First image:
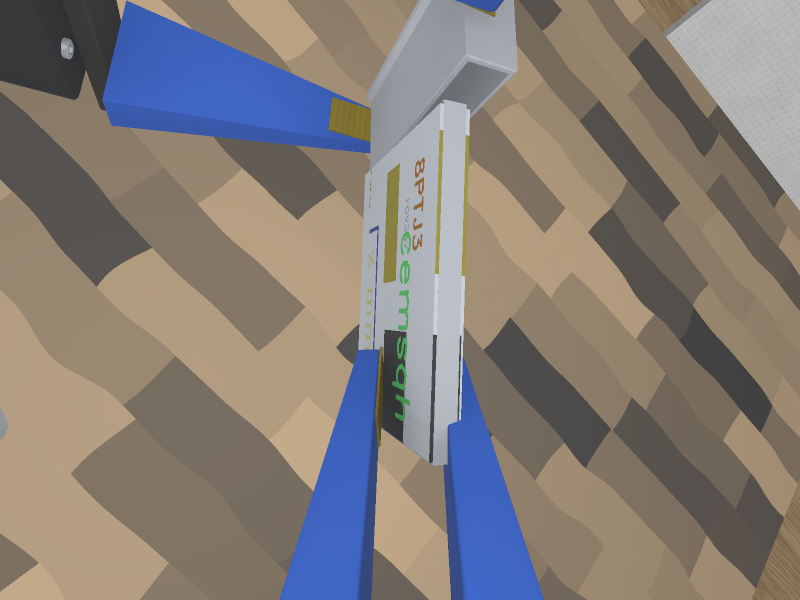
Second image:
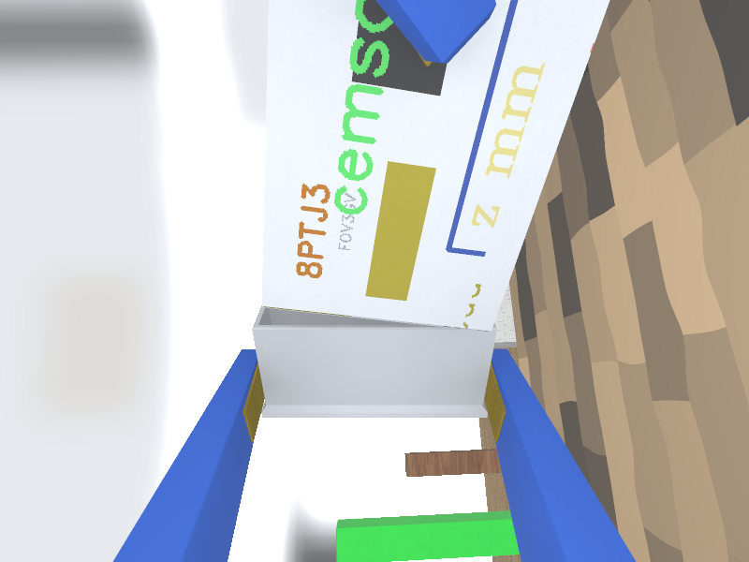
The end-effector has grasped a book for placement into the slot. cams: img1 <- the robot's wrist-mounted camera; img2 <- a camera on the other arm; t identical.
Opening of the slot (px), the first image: (429, 134)
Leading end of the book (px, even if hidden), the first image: (407, 145)
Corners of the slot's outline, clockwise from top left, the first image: (468, 61), (509, 74), (404, 180), (375, 175)
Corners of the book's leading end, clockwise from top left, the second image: (268, 295), (482, 318), (487, 331), (264, 307)
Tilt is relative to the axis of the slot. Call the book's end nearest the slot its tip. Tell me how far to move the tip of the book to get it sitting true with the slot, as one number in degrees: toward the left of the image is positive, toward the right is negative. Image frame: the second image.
-9°
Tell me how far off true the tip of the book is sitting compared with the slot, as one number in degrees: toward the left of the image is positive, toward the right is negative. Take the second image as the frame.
9°
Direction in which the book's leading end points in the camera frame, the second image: [-0.15, 0.86, 0.49]
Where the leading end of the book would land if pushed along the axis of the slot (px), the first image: (407, 131)
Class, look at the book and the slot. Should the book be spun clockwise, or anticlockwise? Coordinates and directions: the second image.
clockwise
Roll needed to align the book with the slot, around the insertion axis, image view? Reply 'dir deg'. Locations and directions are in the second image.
cw 2
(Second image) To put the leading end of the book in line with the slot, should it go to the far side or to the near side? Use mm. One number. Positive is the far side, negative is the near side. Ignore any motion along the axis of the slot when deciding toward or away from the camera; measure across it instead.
7
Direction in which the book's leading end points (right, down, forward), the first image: [0.04, -1.00, 0.04]
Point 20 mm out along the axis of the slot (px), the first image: (430, 194)
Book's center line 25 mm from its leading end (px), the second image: (394, 230)
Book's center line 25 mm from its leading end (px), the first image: (404, 225)
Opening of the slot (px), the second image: (374, 312)
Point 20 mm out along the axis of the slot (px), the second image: (374, 252)
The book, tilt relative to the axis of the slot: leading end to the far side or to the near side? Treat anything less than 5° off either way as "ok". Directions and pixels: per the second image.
ok
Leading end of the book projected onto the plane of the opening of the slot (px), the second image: (378, 327)
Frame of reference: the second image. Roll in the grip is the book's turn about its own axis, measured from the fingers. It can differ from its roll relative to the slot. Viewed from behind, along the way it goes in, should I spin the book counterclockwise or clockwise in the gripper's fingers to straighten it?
counterclockwise
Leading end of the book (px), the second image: (378, 313)
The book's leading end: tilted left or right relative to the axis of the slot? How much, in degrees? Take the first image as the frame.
3° right
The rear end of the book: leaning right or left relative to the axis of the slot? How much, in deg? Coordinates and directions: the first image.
3° left
